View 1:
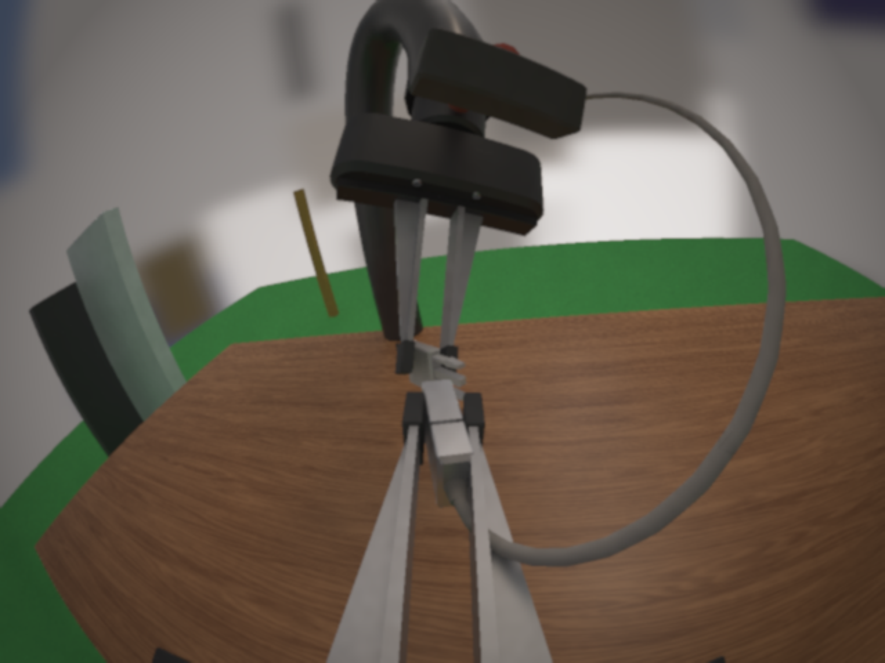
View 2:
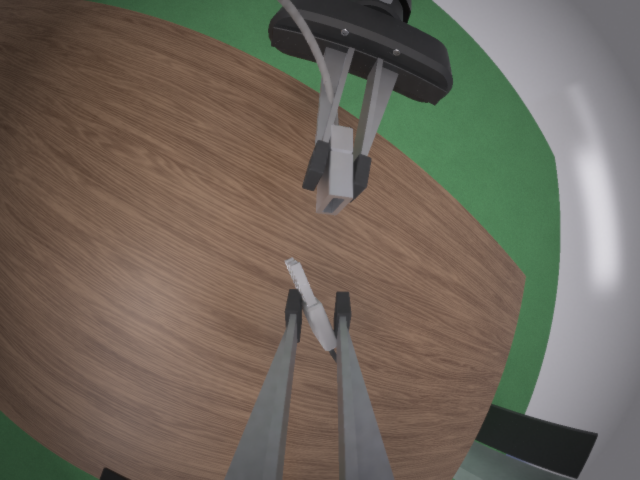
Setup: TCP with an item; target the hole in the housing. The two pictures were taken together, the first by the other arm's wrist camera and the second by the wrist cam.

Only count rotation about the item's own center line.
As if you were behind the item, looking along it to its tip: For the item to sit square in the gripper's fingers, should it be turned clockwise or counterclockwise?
Counterclockwise

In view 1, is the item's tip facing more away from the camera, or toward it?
Toward
